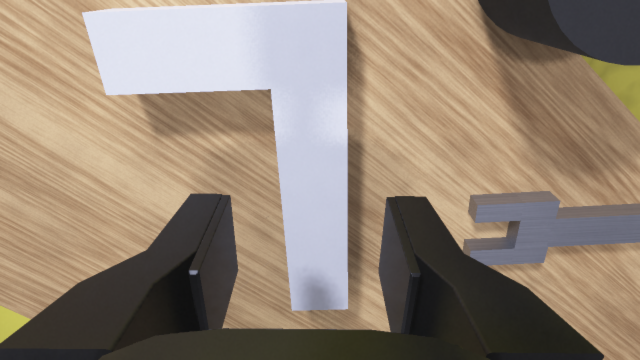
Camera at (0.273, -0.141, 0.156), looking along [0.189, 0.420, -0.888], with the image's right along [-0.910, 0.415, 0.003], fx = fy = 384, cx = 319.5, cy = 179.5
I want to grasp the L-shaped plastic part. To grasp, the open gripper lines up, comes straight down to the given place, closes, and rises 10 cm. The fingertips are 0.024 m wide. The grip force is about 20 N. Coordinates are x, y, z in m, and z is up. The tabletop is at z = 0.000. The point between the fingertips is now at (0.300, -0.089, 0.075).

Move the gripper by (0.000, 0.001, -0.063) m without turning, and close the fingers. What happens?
It's held firmly, and lifts cleanly.

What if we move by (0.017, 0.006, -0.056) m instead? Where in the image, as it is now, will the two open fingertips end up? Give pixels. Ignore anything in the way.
(232, 177) and (327, 178)

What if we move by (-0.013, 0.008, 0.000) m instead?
(293, 238) and (439, 240)
